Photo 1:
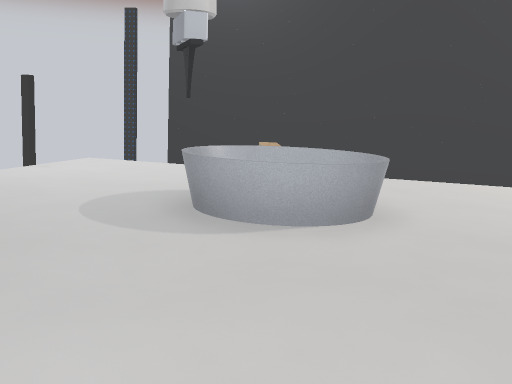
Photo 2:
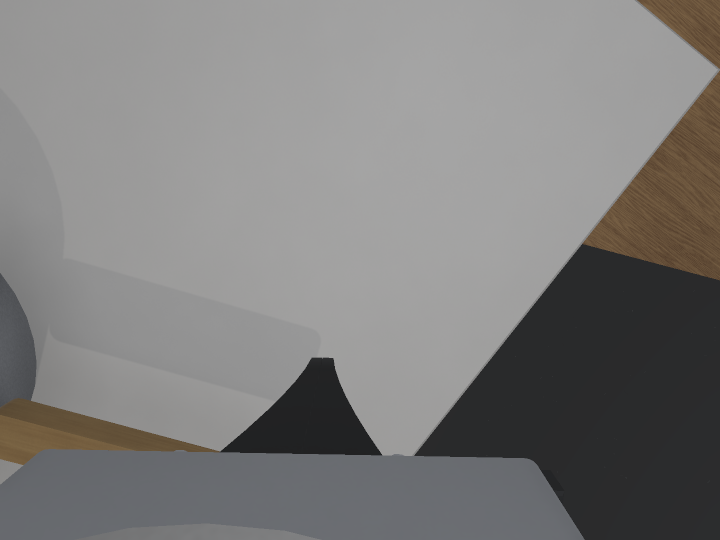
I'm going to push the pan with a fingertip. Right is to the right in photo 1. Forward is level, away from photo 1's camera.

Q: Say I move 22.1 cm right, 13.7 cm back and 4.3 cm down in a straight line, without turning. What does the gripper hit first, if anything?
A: Nothing
